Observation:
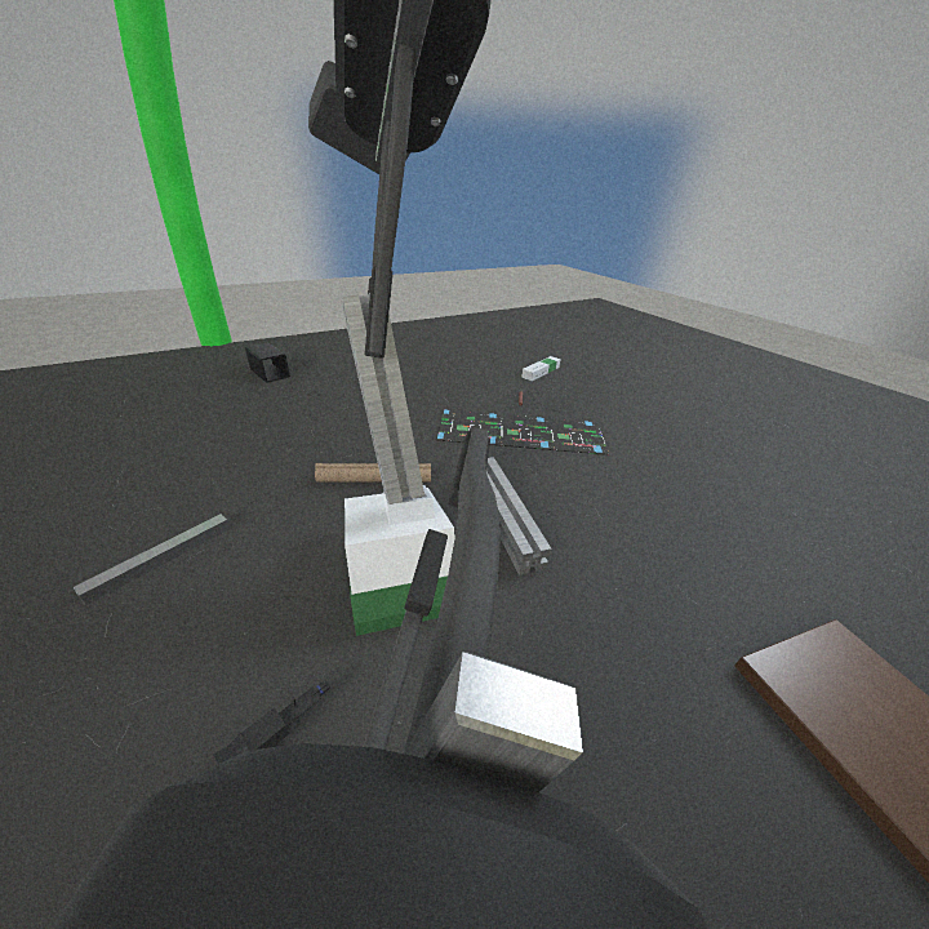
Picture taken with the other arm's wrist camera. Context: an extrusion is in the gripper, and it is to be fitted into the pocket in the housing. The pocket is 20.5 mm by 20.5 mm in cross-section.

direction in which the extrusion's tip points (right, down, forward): [0.15, 0.95, 0.29]

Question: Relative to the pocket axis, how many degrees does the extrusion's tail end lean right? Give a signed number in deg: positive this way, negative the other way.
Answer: -6.2

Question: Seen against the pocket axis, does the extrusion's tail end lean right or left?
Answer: left
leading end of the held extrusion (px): (404, 494)
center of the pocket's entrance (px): (407, 494)
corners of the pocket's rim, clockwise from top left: (388, 491), (421, 486), (427, 496), (392, 501)

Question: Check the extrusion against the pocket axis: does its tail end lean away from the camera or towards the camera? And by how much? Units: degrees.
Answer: towards, 0.6 degrees

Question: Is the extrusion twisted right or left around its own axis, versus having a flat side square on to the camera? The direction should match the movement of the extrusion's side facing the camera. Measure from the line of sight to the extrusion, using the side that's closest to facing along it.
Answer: right

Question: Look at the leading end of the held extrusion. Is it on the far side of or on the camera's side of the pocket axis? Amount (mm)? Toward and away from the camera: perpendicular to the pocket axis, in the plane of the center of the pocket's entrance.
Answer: Unclear from this view: probably between 14.0 mm to the camera's side and 3.0 mm to the camera's side. A closer look or another angle would help.
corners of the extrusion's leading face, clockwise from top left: (384, 494), (417, 485), (424, 495), (389, 504)

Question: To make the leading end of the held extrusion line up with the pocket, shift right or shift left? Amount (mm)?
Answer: right, 1.9 mm
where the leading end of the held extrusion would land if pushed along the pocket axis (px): (404, 499)
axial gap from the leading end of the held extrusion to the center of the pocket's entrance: 3.1 mm
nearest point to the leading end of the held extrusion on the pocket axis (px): (406, 489)
